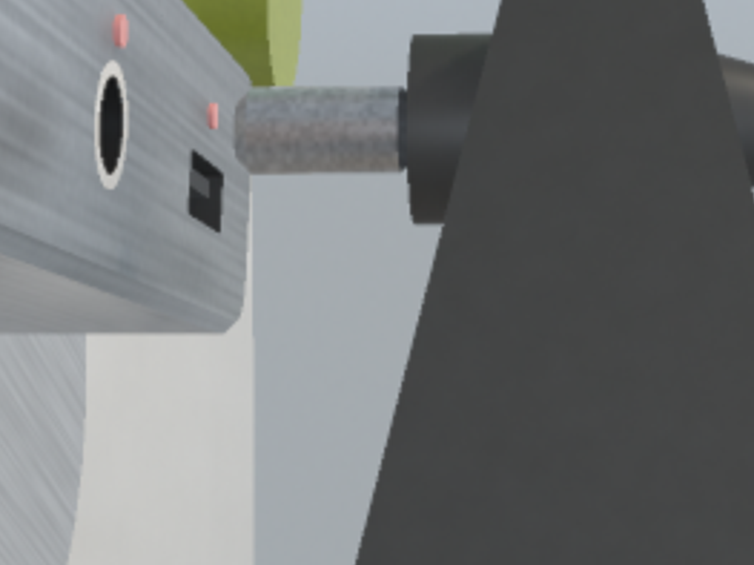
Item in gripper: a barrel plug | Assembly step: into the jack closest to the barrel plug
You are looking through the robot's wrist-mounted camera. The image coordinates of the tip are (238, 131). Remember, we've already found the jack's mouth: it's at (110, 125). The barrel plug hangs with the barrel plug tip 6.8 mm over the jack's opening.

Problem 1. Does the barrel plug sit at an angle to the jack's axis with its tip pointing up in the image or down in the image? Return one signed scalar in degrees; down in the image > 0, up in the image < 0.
+1
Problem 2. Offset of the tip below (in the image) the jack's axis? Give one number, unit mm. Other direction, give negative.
+0.4
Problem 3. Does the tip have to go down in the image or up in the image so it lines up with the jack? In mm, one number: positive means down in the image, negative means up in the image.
-0.4
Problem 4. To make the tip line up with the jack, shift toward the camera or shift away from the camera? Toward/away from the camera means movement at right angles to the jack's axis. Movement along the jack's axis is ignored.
toward
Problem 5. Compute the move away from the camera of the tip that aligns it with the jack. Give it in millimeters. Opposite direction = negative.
-4.7
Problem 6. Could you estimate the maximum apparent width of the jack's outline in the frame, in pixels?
100 px
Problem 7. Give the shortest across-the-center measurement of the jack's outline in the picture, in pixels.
25 px
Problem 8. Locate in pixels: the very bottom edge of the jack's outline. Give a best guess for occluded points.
(109, 175)
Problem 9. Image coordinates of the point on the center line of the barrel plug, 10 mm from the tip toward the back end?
(398, 129)
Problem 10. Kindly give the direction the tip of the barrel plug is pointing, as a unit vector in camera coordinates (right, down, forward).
[-1.00, 0.01, -0.02]
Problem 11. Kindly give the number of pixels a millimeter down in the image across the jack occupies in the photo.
16.6
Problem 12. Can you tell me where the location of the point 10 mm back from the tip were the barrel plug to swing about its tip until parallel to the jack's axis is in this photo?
(397, 131)
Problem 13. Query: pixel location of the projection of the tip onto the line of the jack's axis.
(224, 125)
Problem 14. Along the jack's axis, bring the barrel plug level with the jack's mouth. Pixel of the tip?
(129, 131)
